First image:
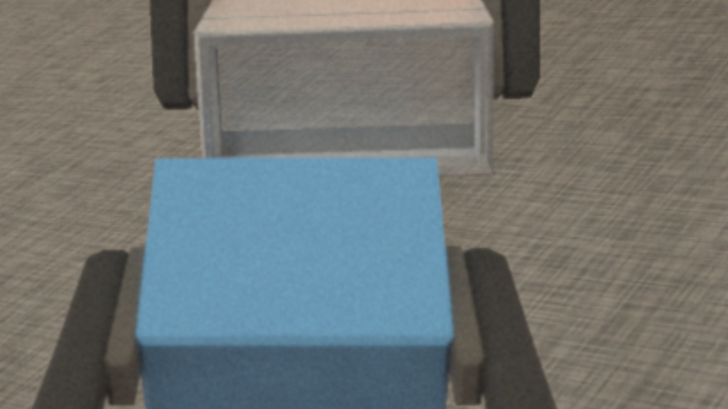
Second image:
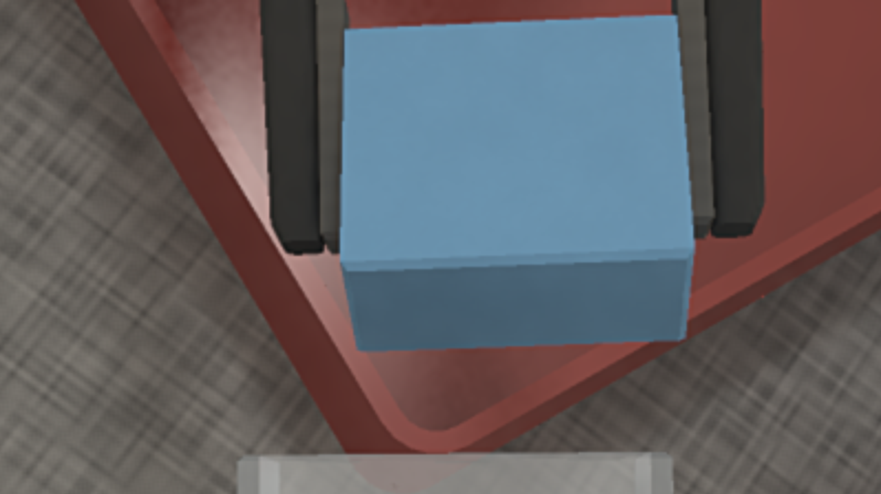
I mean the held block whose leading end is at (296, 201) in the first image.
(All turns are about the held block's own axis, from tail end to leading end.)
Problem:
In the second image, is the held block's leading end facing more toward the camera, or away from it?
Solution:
Toward
